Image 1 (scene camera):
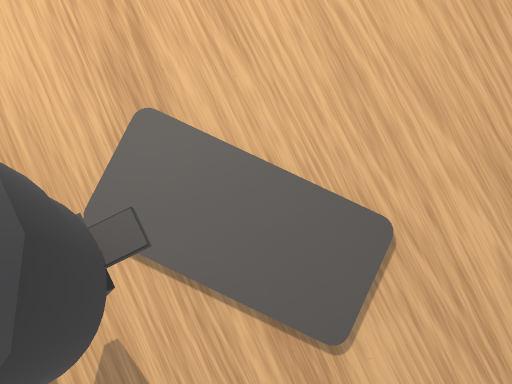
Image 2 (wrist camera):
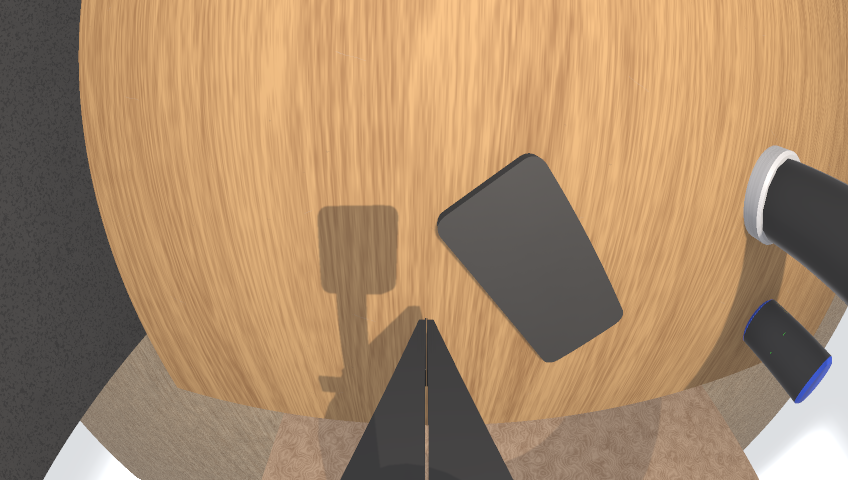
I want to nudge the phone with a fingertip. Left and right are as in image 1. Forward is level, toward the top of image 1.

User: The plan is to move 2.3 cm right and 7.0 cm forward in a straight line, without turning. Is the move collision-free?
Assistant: Yes
